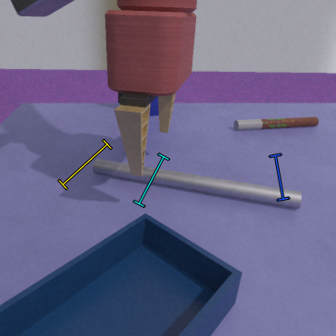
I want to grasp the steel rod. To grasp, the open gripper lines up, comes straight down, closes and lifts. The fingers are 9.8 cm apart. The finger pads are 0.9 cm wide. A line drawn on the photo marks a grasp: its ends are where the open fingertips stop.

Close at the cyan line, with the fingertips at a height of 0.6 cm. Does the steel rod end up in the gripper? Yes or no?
Yes
